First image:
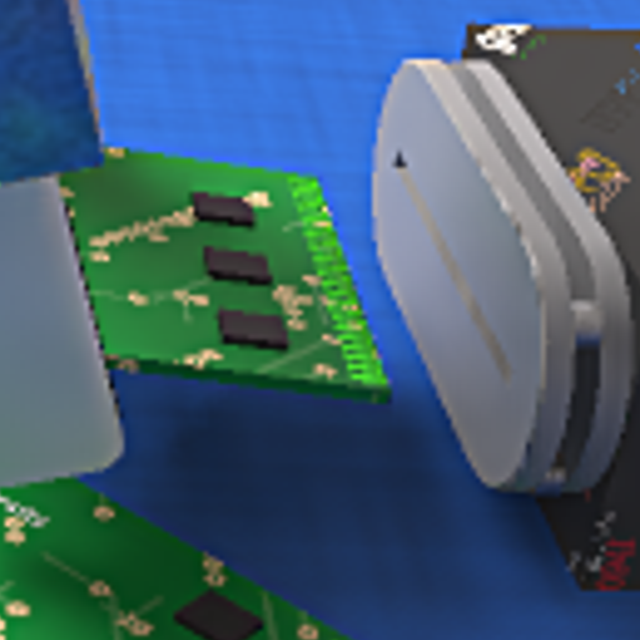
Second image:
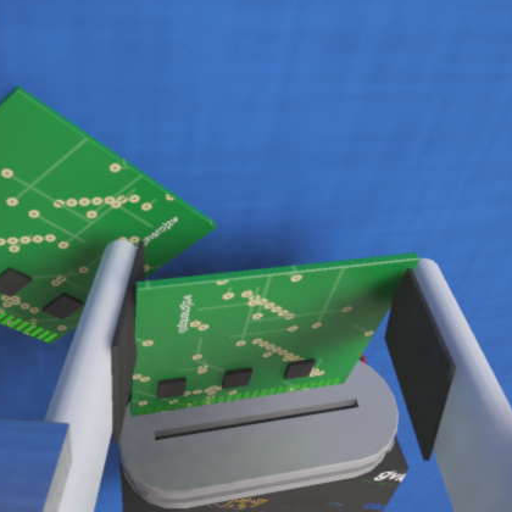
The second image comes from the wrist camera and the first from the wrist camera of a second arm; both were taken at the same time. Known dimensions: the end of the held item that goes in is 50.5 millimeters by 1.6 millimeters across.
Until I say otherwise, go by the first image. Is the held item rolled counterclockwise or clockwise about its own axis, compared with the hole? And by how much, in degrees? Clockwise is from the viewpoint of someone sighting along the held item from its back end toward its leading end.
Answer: Counterclockwise, 2 degrees
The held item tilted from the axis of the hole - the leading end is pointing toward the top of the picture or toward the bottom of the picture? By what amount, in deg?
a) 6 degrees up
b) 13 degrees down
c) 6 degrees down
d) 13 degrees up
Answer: c
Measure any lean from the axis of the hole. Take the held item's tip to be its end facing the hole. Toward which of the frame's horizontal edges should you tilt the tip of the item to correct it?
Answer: Toward the top edge
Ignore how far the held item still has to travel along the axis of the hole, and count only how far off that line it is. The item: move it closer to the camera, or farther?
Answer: Farther
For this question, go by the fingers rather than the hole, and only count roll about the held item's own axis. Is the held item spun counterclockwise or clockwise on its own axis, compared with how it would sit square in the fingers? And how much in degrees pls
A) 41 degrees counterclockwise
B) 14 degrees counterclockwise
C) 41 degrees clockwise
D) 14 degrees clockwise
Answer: B
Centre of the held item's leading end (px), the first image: (350, 279)
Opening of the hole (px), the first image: (447, 258)
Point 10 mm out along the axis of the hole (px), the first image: (361, 256)
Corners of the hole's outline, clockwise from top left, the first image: (397, 149), (512, 369), (508, 388), (394, 166)
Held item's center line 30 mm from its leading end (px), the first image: (81, 242)
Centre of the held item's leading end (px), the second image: (241, 396)
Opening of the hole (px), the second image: (259, 418)
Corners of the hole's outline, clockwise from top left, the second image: (154, 430), (356, 398), (359, 407), (155, 440)
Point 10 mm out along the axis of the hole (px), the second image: (262, 398)
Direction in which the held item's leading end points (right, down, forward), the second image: [-0.13, 0.69, 0.71]
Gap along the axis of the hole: 12.5 mm
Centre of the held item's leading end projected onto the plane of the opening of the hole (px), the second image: (237, 422)
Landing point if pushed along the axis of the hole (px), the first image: (460, 282)
